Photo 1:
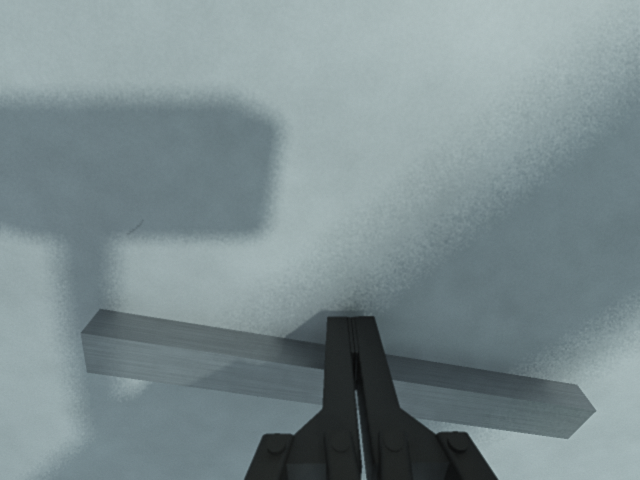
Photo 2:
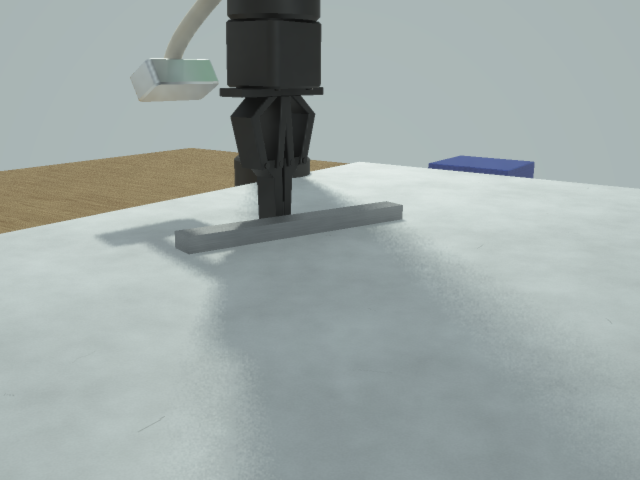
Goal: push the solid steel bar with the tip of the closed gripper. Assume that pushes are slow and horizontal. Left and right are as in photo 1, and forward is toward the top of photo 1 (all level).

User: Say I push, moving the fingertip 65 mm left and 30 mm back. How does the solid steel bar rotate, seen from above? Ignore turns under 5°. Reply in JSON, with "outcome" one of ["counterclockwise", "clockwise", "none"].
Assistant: {"outcome": "counterclockwise"}

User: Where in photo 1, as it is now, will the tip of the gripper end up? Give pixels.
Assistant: (188, 389)

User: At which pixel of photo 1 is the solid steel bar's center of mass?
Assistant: (352, 379)

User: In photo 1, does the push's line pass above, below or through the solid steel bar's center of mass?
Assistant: Above it
